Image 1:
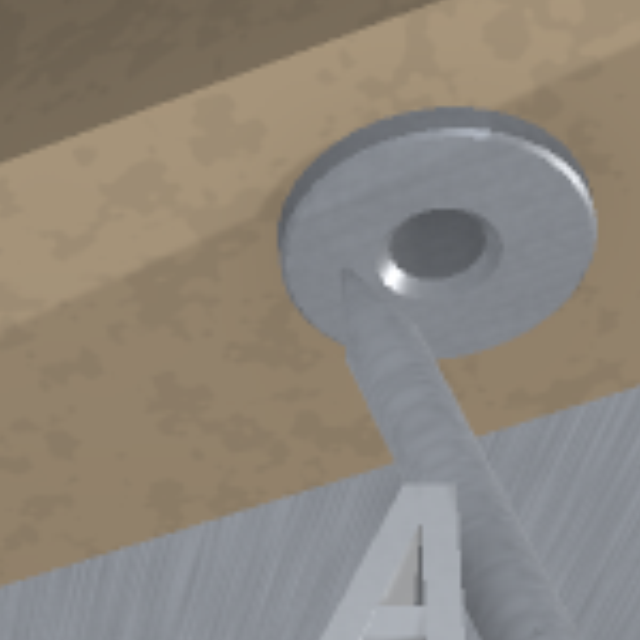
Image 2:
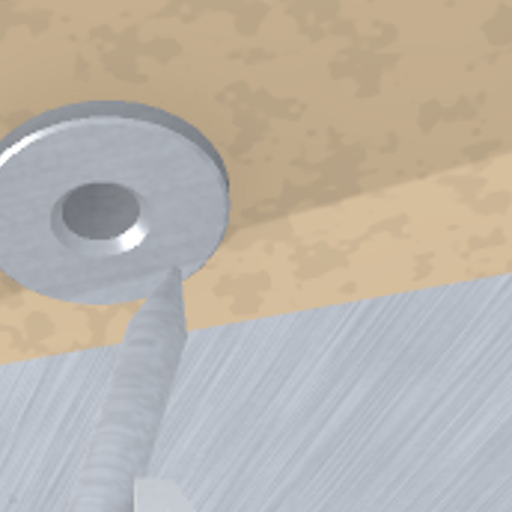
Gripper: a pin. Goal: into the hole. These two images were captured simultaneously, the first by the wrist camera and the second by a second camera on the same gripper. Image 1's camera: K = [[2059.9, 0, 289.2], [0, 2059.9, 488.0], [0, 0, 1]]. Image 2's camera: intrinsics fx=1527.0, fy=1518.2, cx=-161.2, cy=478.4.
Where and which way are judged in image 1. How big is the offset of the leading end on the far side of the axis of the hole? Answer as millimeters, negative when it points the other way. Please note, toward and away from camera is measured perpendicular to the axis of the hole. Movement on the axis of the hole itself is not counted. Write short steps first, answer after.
Image 1: leading end at [345, 271], hole at [439, 255]
Image 2: leading end at [176, 269], hole at [100, 219]
Let g be the gap along the axis, d the offset away from image 1's camera, and s the offset to the right in image 1
s ≈ -6.5 mm
In image 1 it looks -0.1 mm out along the axis: 0.71 g + 0.71 d + 0.02 s = -0.1
In image 2 it looks 4.4 mm out along the axis: 0.68 g - 0.74 d + 0.01 s = 4.4
Solving: g = 3.2 mm, d = -3.1 mm
So: -3.1
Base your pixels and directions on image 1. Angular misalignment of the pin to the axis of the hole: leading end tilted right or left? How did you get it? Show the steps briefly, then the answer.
Leading end at [345, 271]
30 mm back along its center line: [512, 603]
If it were straight, that would be at [393, 636]
The difference has a component of 122.7 px right
At about 17.37 px/mm, that's 122.7 / 17.37 = 7.1 mm
Its rear end leans asin(7.1 / 30) = 14° that way, so its leading end points left
So: left
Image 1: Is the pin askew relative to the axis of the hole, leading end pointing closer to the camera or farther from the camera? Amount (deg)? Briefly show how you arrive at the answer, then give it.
If it were straight, the pin would be seen about 45° from end-on
It's seen about 45° from end-on
Its rear end leans 45 - 45 = 0°
So: 0°
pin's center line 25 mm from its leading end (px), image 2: [106, 493]
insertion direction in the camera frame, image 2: [0.11, -0.79, 0.60]
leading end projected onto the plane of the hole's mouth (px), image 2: [175, 243]
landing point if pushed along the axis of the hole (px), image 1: [340, 237]
